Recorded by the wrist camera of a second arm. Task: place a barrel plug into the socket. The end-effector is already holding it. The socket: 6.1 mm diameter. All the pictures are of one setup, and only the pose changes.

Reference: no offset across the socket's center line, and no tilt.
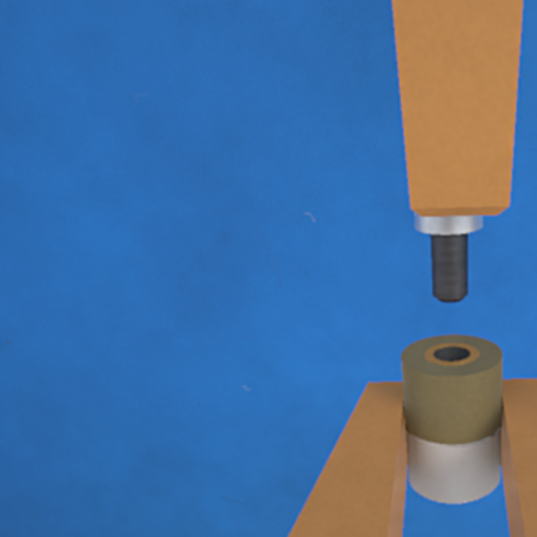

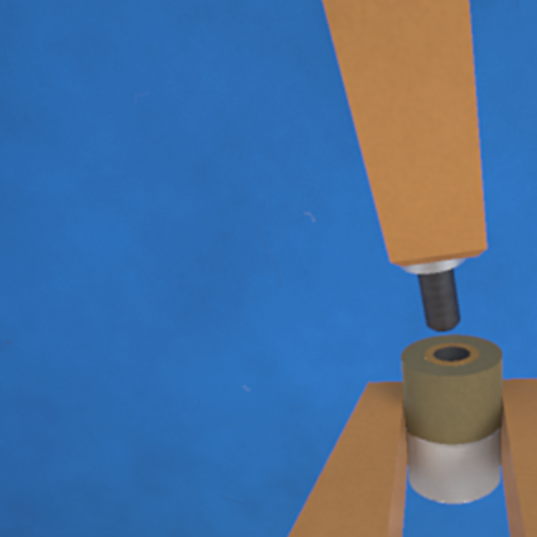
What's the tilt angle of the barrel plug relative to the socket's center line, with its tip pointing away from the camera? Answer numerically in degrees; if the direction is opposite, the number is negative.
6
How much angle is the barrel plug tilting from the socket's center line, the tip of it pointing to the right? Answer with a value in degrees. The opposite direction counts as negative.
7
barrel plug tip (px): (444, 326)
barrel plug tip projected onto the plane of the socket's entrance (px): (445, 355)
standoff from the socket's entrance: 5.0 mm

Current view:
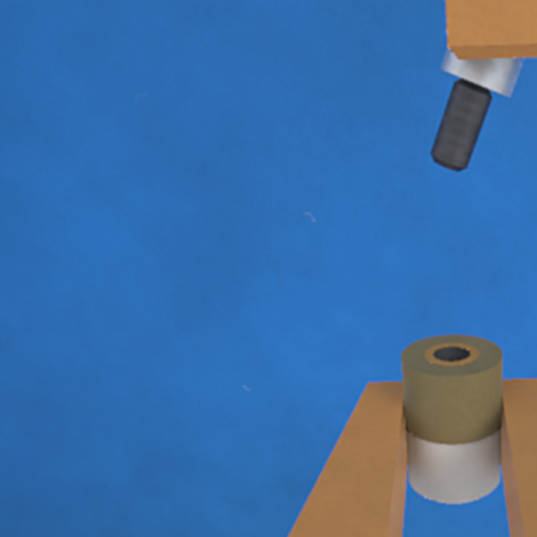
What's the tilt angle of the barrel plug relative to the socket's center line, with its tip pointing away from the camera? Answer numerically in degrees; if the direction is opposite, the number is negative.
-1
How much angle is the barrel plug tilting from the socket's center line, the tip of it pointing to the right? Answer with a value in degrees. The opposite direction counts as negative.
-22
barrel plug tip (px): (446, 166)
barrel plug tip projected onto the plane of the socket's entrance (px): (451, 353)
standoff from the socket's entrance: 28.4 mm

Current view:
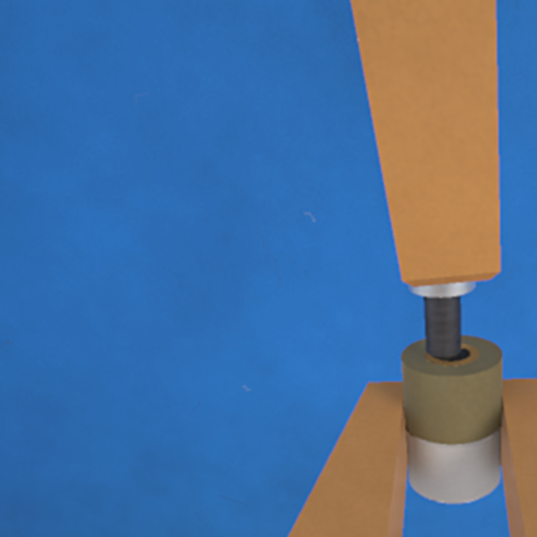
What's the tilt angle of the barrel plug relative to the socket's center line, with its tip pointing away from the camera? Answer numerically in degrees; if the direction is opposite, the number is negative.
1
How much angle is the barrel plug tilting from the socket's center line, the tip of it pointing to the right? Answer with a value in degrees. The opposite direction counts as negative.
0
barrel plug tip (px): (443, 354)
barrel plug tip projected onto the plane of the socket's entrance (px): (444, 363)
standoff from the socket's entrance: 1.6 mm

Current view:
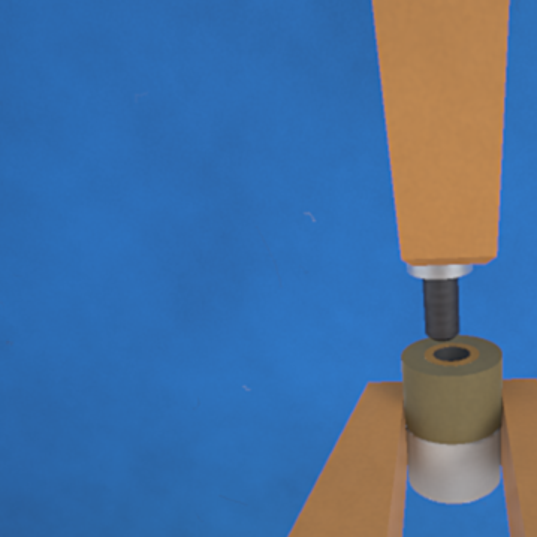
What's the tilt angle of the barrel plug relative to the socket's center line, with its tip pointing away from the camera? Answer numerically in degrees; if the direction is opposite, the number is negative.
1
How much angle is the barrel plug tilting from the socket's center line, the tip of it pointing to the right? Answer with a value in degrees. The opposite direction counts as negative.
0
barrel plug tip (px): (442, 336)
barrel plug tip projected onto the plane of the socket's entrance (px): (443, 354)
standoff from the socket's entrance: 3.0 mm

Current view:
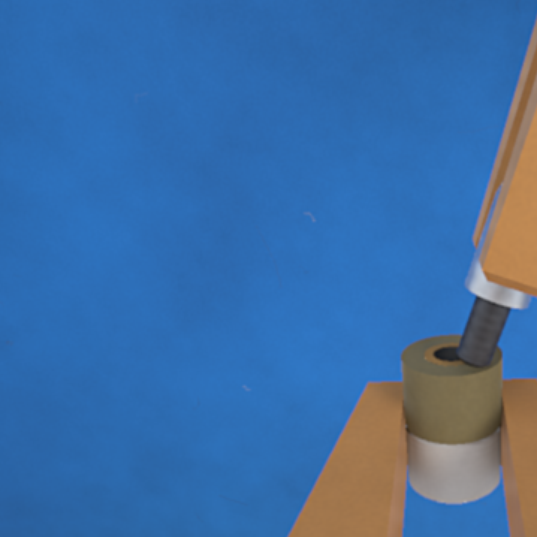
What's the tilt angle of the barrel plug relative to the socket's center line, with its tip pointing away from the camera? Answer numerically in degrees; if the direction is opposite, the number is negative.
-5
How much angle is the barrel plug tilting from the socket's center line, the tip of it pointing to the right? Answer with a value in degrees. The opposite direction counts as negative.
-19
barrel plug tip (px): (471, 362)
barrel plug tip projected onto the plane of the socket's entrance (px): (471, 367)
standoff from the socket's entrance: 0.8 mm

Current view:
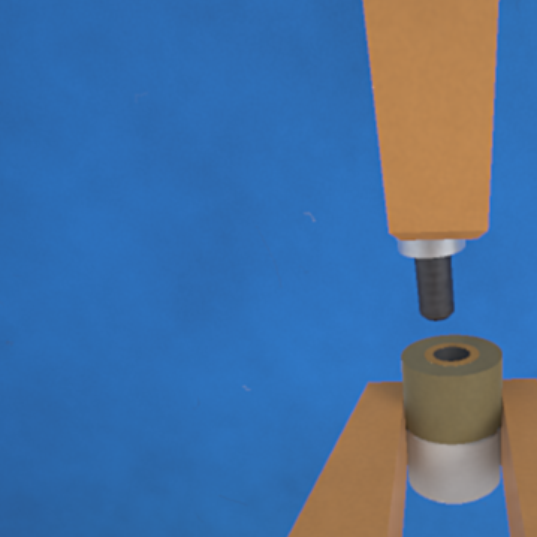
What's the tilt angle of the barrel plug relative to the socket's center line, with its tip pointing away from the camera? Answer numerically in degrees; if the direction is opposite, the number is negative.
3
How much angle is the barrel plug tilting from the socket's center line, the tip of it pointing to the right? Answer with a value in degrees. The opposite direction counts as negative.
3
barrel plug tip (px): (437, 316)
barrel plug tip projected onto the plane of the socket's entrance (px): (438, 355)
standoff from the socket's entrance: 6.6 mm

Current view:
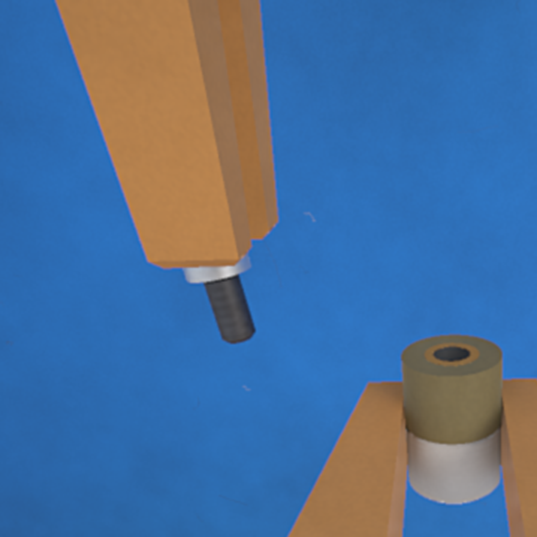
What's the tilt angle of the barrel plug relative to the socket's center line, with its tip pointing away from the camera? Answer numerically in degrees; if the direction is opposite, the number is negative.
-4
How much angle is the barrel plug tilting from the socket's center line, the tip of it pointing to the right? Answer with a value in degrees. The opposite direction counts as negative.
7
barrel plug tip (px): (240, 339)
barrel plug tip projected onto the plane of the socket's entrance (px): (243, 354)
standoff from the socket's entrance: 2.7 mm
